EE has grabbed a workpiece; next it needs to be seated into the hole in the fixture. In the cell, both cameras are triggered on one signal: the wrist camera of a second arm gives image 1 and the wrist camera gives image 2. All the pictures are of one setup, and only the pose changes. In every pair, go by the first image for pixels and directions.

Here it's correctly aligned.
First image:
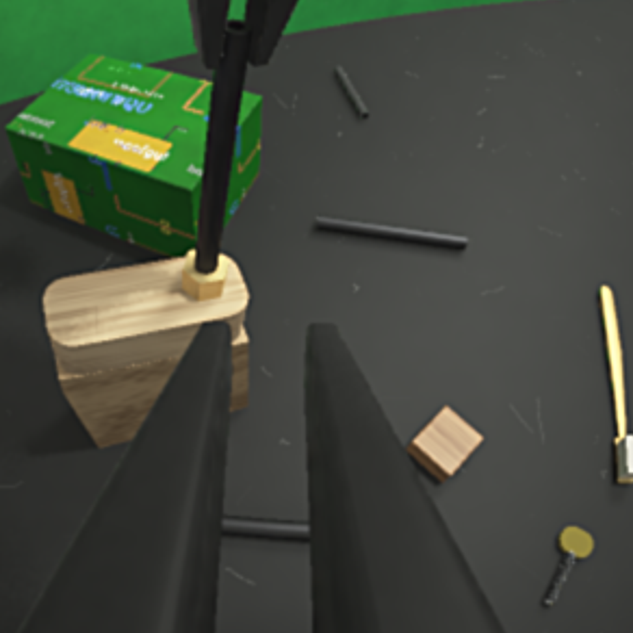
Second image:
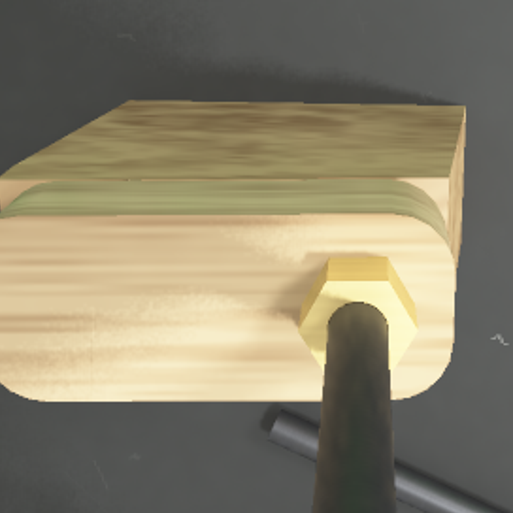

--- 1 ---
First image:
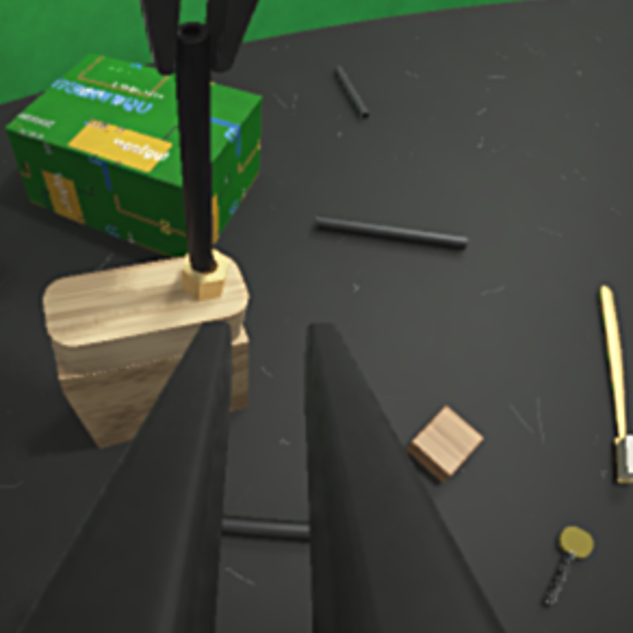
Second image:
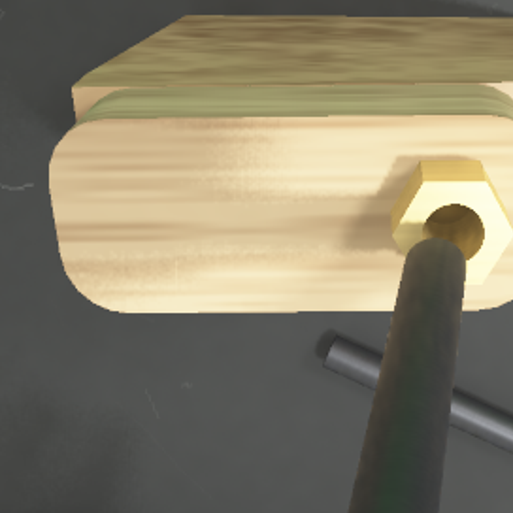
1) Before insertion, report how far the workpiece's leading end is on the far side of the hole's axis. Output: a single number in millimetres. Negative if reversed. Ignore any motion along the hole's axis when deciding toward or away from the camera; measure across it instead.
-3.6
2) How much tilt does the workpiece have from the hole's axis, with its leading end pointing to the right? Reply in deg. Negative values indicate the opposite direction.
5
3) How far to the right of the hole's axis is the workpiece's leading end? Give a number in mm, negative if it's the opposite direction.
-1.6
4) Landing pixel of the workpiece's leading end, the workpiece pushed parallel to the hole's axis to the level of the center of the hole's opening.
(200, 272)

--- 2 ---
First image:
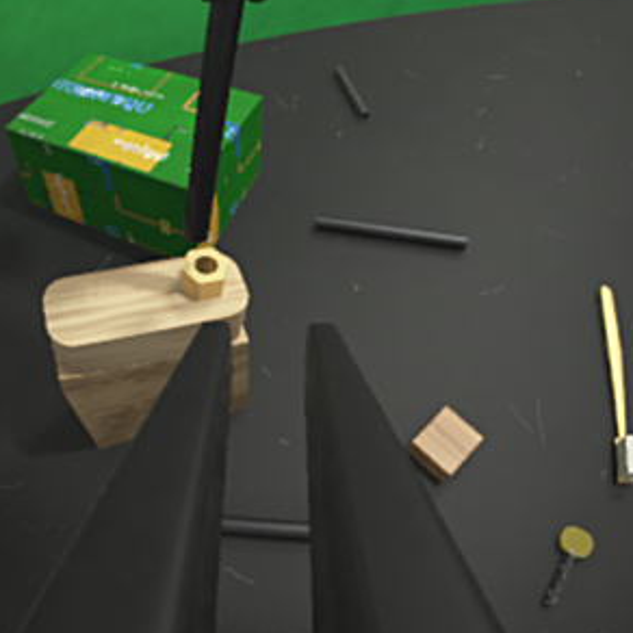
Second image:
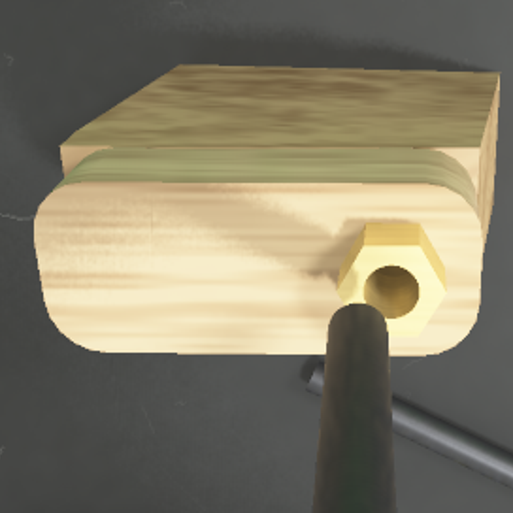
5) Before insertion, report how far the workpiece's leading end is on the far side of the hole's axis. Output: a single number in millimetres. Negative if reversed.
-1.0
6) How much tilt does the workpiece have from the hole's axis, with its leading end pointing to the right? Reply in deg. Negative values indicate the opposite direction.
-1
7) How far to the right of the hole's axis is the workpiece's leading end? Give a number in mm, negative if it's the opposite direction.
-4.5
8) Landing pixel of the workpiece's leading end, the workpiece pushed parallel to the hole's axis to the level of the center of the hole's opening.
(193, 265)
